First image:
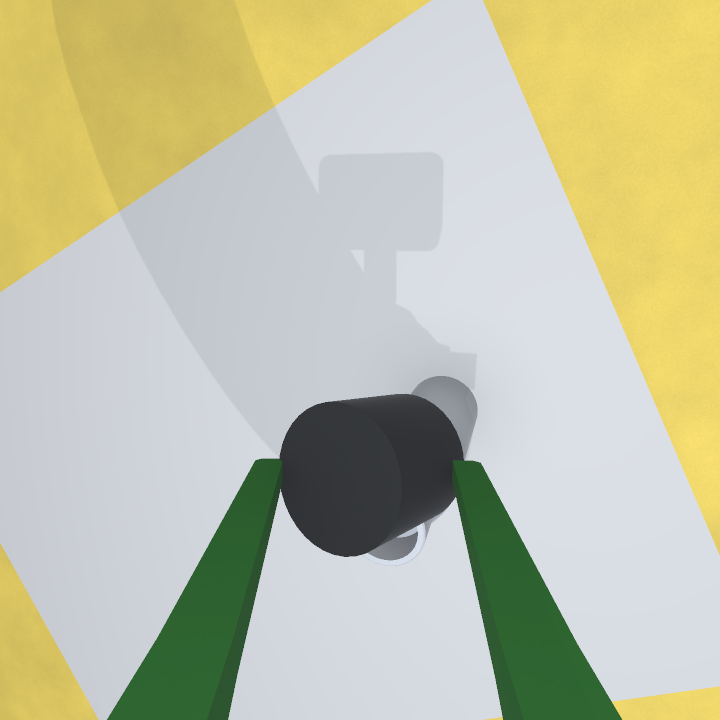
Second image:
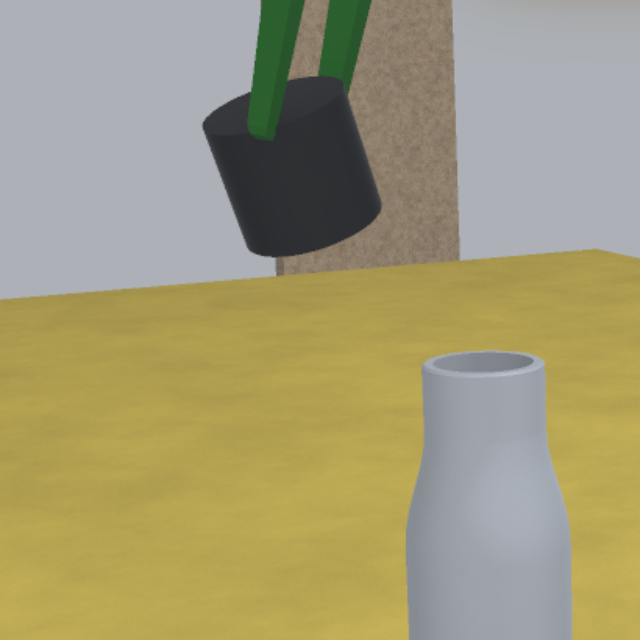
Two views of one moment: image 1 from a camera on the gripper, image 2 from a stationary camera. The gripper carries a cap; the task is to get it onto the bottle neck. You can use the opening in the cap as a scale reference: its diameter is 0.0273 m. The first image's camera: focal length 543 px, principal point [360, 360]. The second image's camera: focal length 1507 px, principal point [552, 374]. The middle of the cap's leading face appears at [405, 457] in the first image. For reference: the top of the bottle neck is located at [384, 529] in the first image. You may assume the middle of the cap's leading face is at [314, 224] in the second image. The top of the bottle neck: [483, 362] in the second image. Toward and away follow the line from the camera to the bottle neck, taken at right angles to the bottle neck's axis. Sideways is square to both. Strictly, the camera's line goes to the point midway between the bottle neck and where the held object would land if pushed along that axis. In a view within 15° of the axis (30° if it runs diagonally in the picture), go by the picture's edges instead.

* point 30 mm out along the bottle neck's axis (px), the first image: [355, 589]
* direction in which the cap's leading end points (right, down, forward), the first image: [0.57, -0.01, 0.82]
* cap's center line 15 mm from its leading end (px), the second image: [292, 161]
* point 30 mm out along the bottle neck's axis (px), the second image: [479, 220]
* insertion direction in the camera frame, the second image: [0.02, 0.98, 0.21]
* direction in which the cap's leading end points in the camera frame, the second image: [0.23, 0.85, 0.48]
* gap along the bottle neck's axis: 28.1 mm
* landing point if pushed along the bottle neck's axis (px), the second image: [321, 350]
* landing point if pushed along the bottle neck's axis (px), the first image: [426, 418]
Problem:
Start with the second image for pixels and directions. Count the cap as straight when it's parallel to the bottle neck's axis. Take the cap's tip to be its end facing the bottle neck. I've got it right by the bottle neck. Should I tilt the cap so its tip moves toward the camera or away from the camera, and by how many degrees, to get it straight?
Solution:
Tip toward the camera, 16°
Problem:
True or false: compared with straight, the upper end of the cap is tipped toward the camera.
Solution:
True
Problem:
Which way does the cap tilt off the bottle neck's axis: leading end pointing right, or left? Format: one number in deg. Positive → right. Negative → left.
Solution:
14
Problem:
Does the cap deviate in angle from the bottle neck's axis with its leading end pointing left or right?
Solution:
right
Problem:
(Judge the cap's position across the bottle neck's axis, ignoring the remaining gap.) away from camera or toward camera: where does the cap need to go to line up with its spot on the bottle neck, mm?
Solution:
toward camera, 19.5 mm
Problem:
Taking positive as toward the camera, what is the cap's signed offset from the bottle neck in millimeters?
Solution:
-19.5 mm
